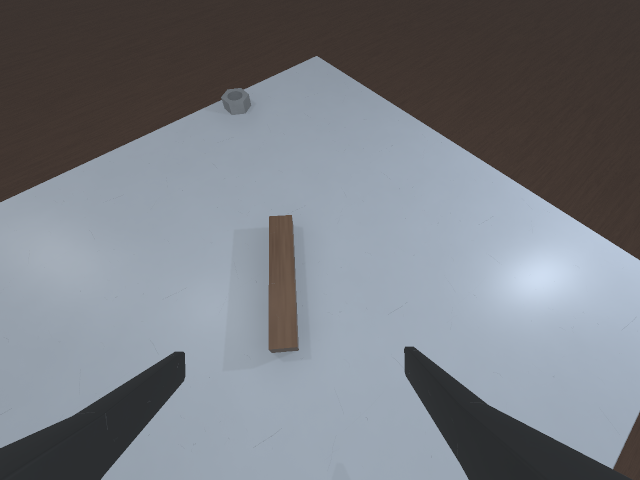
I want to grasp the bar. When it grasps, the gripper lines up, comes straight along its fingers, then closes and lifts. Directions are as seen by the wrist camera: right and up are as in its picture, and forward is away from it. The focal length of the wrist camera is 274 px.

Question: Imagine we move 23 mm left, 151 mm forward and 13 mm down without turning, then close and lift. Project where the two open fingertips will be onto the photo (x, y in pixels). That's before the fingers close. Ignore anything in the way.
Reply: [233, 311] and [337, 309]

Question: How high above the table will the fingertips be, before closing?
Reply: 10 mm

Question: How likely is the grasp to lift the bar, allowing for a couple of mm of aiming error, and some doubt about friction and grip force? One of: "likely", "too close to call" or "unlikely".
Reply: likely
